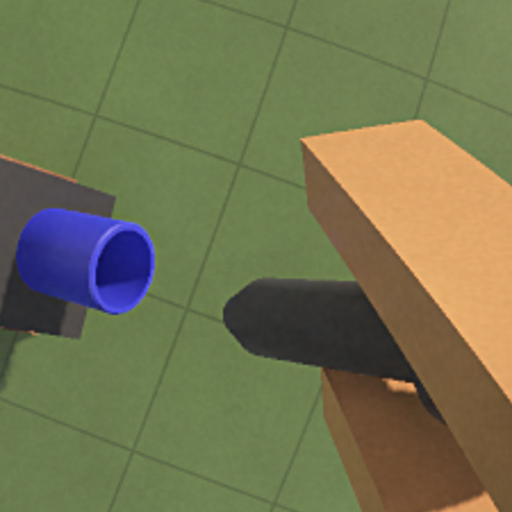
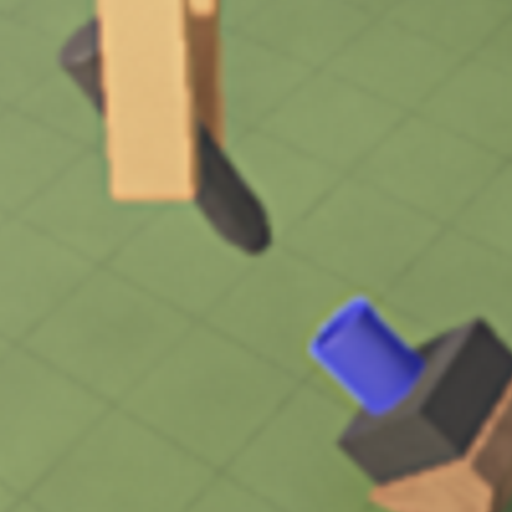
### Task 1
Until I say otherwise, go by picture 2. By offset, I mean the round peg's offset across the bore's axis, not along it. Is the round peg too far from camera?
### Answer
Yes

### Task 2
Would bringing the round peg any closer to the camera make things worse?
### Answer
No

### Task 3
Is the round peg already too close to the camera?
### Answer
No

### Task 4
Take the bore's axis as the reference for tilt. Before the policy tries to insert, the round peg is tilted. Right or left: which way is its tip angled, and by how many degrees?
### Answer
Left, 7.7 degrees

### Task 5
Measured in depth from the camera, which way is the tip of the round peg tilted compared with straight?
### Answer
Away from the camera

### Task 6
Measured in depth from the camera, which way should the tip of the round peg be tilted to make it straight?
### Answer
Toward the camera

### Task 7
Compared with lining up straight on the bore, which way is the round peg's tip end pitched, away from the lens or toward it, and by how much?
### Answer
Away from the lens, 21.3°
